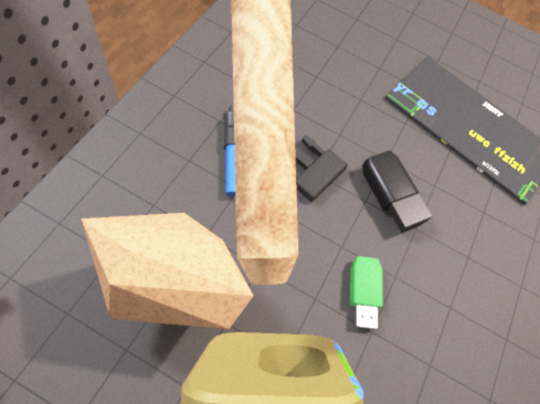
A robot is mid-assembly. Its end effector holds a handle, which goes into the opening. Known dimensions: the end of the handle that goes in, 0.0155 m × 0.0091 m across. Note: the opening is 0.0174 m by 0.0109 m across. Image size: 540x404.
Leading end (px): (268,280)
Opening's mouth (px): (293,358)
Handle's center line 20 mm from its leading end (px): (265,153)
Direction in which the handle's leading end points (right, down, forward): [0.03, 1.00, -0.07]
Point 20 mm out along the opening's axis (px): (298,232)
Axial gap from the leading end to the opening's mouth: 12.3 mm
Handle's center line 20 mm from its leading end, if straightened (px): (274,153)
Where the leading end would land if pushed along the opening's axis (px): (265,361)
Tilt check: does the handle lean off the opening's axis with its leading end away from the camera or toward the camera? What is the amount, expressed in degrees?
Away, 1°
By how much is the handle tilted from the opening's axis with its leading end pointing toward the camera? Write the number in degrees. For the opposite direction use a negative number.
-1
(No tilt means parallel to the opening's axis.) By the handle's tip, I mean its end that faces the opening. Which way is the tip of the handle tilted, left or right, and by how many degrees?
Right, 4 degrees
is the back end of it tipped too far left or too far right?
left
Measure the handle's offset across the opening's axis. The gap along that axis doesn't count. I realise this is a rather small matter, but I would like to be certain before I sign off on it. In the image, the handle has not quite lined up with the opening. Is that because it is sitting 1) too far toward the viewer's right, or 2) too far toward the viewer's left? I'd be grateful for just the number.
2
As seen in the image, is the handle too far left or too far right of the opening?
Too far left
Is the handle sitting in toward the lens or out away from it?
in
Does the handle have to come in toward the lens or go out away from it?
out
